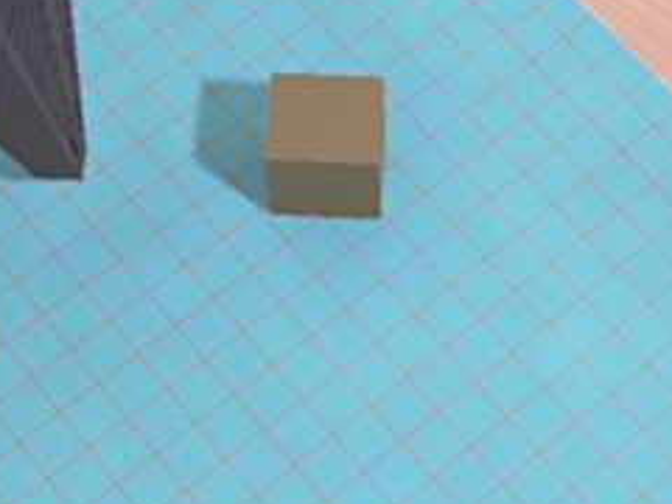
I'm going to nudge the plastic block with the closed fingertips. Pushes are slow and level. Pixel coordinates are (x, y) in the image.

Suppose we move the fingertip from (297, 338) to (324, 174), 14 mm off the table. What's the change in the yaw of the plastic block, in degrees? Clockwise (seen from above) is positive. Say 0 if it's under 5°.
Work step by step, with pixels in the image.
In the image, it goes mostly up.
The center of mass is at (327, 147).
The push's line passes through the center of mass.
Pushing up, through the center of mass, slides it with almost no turn.
Answer: 0
